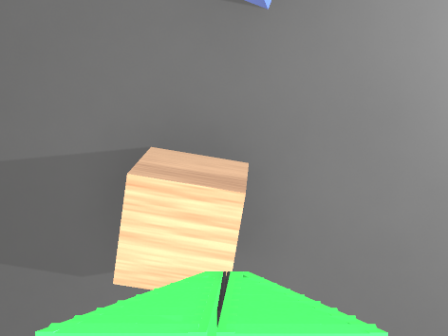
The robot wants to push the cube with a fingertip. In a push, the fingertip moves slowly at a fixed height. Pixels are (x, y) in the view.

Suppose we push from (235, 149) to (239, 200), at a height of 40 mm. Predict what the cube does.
It slides, and turns clockwise by about 20° (seen from above).
